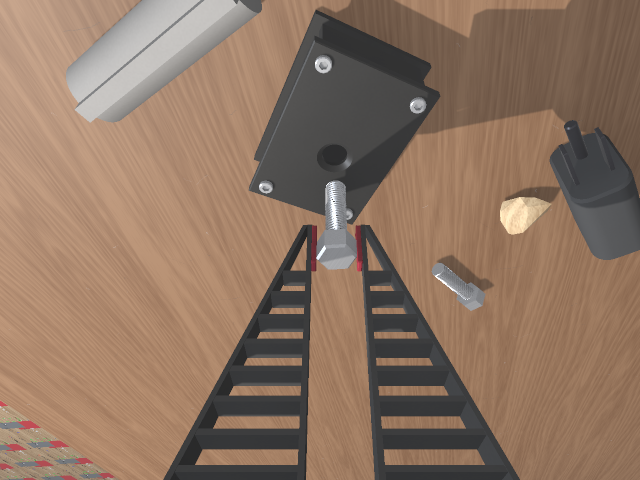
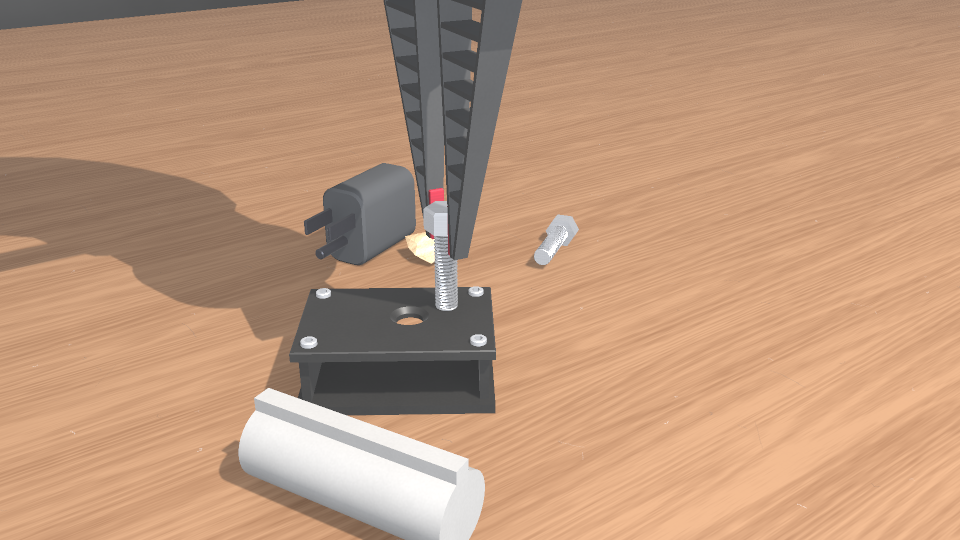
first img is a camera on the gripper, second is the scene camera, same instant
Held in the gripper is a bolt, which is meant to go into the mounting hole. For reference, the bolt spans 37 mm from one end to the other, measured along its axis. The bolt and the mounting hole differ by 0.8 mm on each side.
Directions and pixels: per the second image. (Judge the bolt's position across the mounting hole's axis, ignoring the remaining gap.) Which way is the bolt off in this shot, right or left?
It's off to the right.
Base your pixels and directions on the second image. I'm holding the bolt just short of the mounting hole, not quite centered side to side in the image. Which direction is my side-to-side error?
Rightward.
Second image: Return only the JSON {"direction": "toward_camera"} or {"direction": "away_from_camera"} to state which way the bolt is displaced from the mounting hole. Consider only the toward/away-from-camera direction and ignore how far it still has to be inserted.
{"direction": "away_from_camera"}
